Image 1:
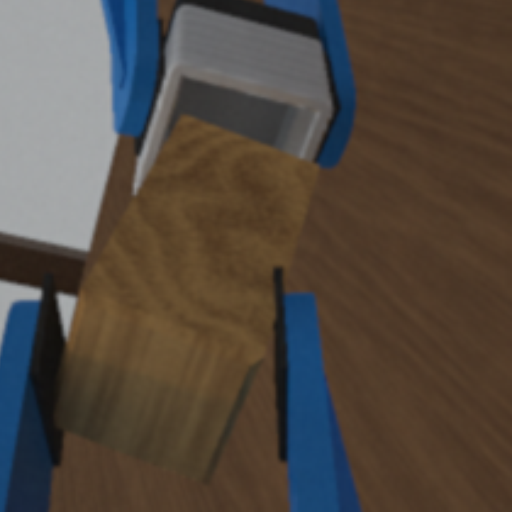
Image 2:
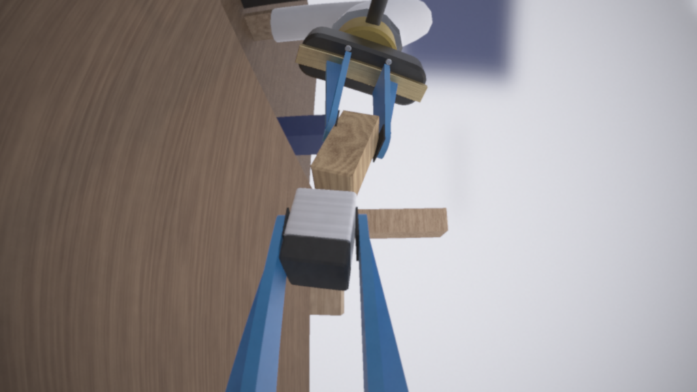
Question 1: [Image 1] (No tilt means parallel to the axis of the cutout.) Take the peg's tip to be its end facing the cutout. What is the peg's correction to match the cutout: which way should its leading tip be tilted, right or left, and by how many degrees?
Left, 11 degrees
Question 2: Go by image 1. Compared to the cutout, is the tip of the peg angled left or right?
Right.
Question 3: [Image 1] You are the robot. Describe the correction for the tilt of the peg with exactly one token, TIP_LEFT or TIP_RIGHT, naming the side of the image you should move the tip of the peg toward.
TIP_LEFT
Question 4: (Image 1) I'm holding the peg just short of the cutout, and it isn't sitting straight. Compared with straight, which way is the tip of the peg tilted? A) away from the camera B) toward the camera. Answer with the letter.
A
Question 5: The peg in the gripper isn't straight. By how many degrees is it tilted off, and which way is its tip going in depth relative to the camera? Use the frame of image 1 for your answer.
3°, tip away from the camera
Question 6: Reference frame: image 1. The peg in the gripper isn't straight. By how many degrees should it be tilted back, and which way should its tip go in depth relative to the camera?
3°, tip toward the camera
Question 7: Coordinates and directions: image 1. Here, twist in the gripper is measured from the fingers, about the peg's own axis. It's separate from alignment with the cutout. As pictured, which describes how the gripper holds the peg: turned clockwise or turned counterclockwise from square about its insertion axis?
It's held turned clockwise from square.
